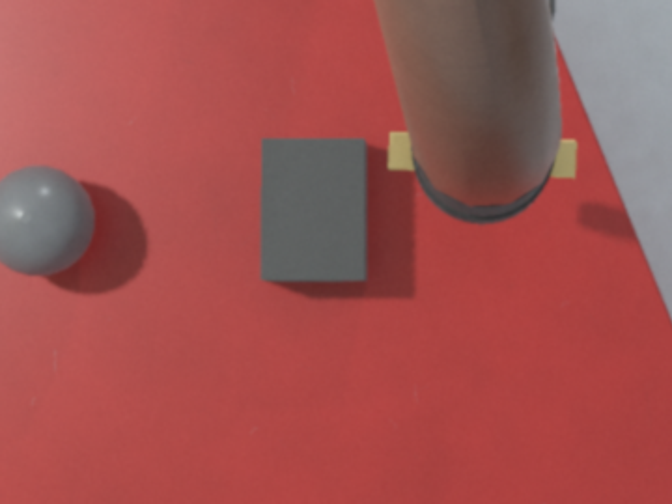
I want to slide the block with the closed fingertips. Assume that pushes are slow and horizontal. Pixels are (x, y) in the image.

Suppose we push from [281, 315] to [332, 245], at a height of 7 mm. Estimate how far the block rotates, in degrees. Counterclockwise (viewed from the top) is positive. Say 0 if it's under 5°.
13
